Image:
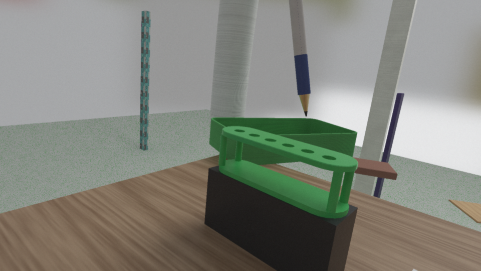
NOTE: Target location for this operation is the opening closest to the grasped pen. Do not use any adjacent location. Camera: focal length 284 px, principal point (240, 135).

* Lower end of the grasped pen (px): (306, 116)
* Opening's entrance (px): (307, 151)
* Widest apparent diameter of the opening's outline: 14 px
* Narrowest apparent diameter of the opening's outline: 3 px
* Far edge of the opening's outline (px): (307, 149)
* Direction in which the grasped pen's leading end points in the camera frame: [0.13, 0.98, 0.17]
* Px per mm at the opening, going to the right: 1.8
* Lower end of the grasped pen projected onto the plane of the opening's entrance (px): (301, 149)
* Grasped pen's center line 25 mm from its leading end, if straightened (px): (313, 72)
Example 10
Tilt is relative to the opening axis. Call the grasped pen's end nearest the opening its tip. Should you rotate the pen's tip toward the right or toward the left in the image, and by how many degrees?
Toward the left, 14°
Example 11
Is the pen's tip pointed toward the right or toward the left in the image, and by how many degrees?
Toward the right, 14°
